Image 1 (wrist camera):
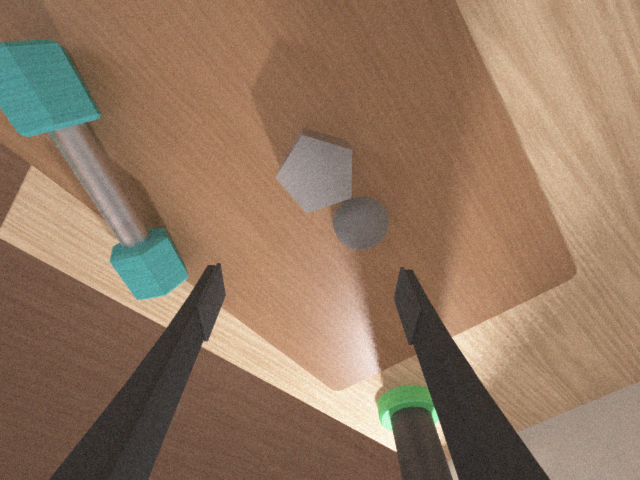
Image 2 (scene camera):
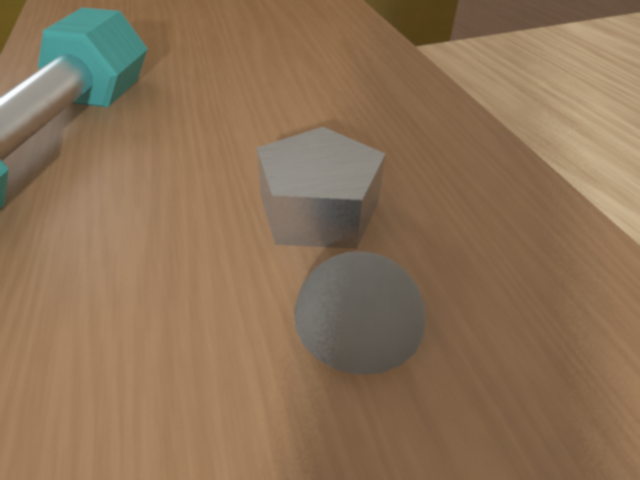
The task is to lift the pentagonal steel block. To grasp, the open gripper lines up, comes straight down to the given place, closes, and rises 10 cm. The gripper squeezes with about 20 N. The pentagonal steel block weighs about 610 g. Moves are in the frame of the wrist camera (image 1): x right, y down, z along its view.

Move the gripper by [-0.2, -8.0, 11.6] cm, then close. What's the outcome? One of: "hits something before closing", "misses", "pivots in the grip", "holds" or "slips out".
holds

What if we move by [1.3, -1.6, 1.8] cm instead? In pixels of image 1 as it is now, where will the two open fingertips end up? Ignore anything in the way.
[262, 242] and [413, 245]

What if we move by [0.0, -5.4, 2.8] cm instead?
[241, 168] and [382, 172]

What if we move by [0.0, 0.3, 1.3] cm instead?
[232, 282] and [389, 285]

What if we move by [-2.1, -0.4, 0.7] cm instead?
[180, 268] and [345, 272]
